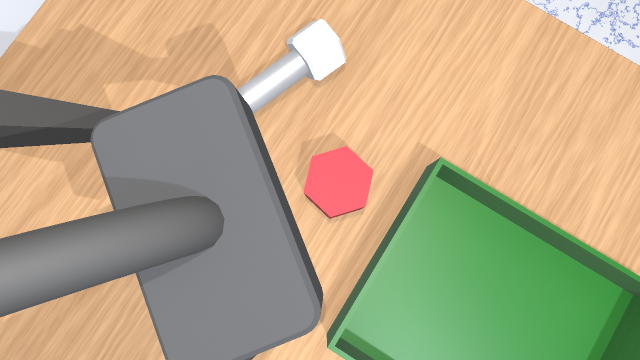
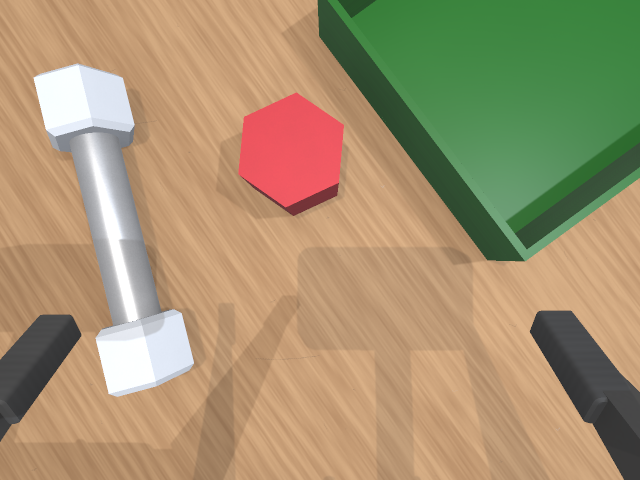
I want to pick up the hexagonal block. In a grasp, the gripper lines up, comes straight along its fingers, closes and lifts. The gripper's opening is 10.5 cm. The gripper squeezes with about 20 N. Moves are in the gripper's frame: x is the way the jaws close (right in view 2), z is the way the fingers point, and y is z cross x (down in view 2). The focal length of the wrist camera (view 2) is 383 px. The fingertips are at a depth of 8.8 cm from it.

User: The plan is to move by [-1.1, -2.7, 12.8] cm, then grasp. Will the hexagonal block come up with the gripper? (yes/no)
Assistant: no

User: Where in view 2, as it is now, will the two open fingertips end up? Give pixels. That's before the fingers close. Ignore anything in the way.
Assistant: [180, 90] and [400, 85]

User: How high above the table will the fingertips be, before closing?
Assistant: 4.7 cm

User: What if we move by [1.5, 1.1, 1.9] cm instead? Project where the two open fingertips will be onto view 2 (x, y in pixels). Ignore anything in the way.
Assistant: [177, 304] and [543, 301]

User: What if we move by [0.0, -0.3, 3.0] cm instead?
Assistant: [130, 244] and [487, 239]

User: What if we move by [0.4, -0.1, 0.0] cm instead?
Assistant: [95, 323] and [551, 319]
